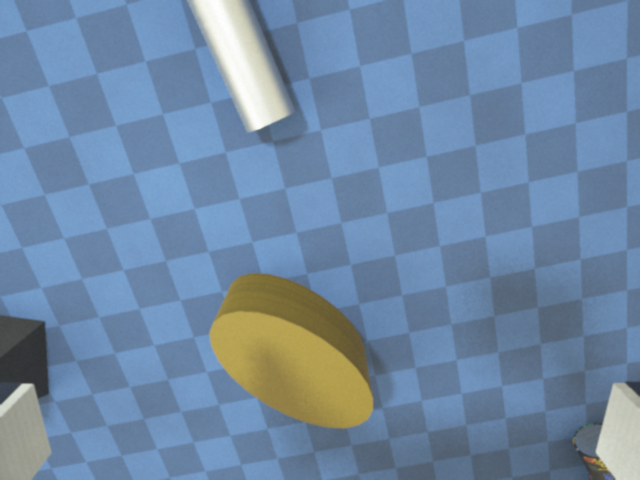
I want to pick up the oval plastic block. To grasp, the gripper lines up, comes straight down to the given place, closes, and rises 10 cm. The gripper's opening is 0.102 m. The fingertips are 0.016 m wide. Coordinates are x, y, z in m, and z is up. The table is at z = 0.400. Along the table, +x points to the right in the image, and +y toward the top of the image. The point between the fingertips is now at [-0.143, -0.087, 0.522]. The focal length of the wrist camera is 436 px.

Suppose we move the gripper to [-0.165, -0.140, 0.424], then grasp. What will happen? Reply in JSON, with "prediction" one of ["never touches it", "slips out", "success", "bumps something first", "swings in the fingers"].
{"prediction": "success"}
